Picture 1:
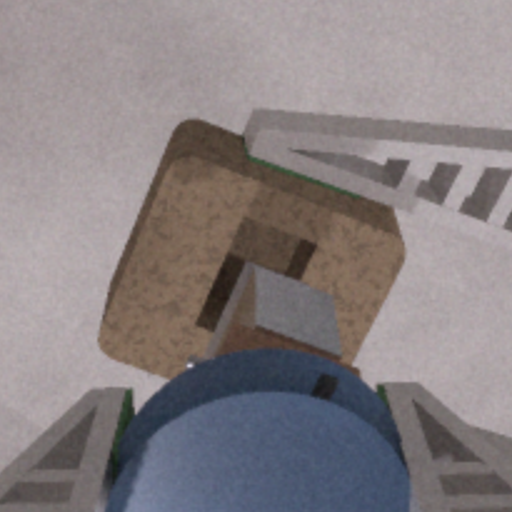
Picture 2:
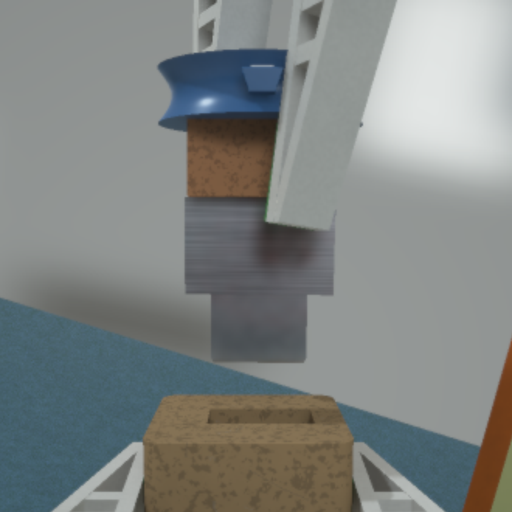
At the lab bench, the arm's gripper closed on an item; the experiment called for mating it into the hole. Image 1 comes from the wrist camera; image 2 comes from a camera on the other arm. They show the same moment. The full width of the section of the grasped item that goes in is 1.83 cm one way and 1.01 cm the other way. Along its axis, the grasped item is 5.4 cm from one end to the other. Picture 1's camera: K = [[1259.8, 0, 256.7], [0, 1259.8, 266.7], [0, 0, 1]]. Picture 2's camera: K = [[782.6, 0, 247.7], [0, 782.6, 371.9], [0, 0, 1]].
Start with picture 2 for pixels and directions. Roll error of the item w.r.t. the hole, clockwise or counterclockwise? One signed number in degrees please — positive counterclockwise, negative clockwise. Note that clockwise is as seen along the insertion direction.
0
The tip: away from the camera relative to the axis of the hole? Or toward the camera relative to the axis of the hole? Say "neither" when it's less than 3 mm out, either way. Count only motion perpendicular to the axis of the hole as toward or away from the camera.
neither
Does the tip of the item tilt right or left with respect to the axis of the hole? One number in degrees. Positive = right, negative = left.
0
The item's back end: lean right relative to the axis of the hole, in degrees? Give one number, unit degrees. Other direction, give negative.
0
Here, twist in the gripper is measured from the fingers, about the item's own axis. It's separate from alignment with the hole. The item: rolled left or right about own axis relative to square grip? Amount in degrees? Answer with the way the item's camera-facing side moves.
left, 24 degrees
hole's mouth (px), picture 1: (255, 285)
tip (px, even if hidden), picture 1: (254, 321)
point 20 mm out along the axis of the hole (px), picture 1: (256, 344)
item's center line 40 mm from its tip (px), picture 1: (257, 467)
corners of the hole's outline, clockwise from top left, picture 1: (243, 215), (317, 244), (265, 351), (194, 325)
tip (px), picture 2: (258, 358)
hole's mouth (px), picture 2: (260, 415)
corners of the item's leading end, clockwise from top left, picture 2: (215, 354), (300, 355), (303, 362), (213, 362)
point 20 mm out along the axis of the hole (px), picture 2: (260, 316)
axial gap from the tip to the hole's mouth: 11.7 mm
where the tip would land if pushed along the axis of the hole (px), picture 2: (258, 415)
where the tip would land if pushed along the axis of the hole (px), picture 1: (253, 287)
